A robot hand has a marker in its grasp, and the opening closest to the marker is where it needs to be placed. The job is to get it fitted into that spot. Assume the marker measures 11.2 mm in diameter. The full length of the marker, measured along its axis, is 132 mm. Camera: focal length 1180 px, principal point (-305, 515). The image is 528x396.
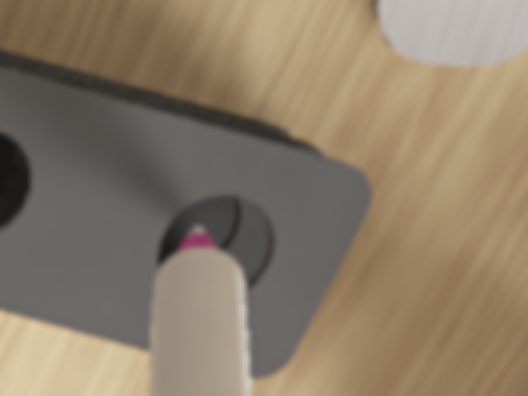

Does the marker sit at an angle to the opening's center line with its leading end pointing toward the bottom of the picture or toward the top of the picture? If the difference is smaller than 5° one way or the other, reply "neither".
Up
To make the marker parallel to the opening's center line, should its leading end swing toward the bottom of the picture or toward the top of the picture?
Down
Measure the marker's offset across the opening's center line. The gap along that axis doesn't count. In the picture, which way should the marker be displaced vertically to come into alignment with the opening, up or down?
Down
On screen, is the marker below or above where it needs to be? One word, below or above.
above
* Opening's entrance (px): (215, 250)
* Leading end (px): (197, 229)
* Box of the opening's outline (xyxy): [157, 195, 274, 303]
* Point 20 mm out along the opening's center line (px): (252, 287)
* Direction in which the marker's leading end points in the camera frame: [0.32, -0.58, 0.75]
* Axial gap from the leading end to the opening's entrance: 0 mm
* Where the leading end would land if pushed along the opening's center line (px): (197, 228)
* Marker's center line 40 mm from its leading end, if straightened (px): (276, 308)
